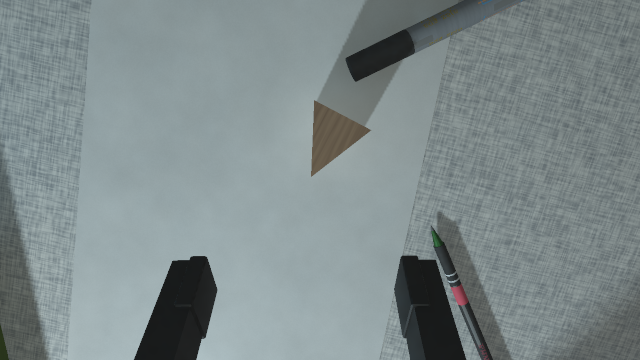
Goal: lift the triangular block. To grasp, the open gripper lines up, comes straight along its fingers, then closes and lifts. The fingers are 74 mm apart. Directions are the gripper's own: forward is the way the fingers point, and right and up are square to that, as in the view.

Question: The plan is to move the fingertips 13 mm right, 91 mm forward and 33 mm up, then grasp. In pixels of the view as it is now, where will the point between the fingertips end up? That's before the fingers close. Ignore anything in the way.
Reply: (333, 95)

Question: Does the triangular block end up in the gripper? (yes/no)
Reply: no

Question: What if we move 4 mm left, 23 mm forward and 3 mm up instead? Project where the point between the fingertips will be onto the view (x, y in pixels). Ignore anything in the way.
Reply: (297, 226)

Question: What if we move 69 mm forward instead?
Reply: (309, 169)

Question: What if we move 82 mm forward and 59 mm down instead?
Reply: (311, 226)

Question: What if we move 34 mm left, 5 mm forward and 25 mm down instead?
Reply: (232, 299)

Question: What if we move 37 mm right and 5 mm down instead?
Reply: (396, 280)

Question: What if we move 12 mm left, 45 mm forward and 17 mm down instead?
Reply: (285, 222)

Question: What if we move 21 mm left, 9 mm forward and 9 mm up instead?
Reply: (252, 241)
